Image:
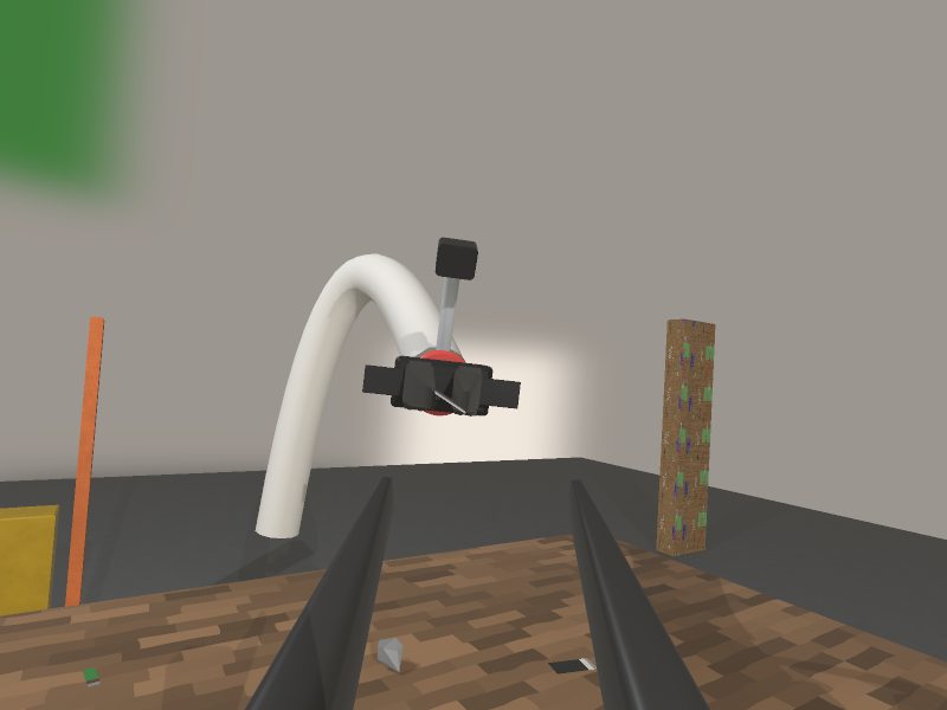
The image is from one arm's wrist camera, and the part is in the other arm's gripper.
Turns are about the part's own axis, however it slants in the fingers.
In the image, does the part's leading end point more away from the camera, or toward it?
toward
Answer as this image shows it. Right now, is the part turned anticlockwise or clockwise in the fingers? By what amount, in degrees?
clockwise, 28°
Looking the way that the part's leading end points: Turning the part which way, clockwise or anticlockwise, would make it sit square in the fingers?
clockwise
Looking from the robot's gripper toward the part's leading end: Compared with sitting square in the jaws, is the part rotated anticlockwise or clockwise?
anticlockwise
